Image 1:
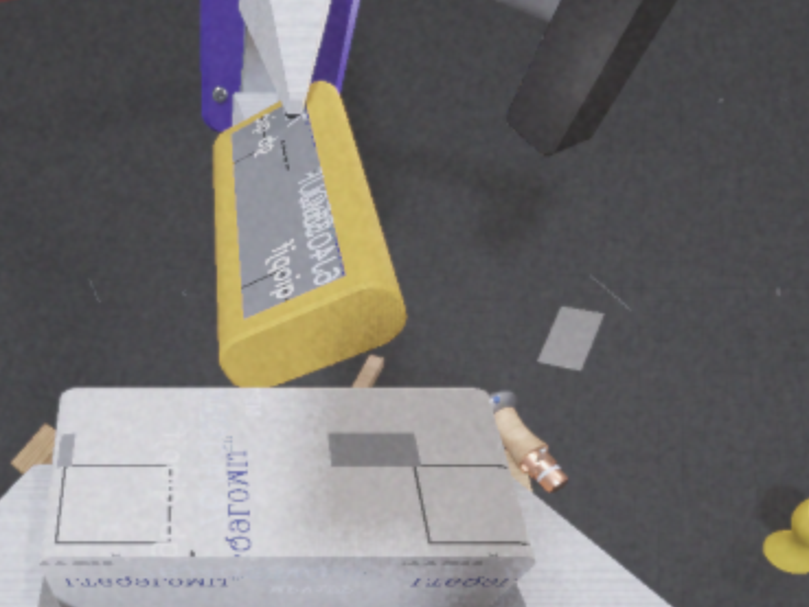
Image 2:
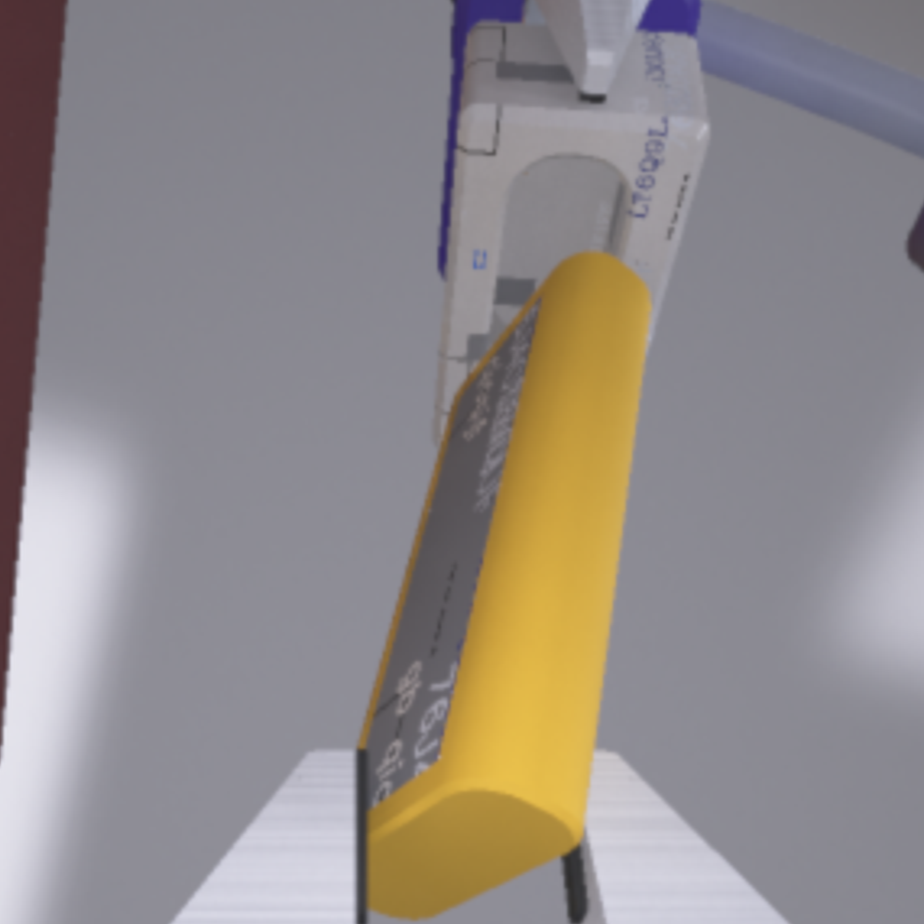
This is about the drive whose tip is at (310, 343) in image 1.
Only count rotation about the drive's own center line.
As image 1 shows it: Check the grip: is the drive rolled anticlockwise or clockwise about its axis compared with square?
anticlockwise
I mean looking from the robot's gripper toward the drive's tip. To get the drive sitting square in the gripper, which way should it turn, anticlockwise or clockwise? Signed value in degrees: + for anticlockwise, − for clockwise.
29
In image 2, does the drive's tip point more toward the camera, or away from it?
away
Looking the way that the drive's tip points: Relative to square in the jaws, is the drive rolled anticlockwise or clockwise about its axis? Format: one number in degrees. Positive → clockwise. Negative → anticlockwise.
29
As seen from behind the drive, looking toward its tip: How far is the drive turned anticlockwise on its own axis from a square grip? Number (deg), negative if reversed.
-29
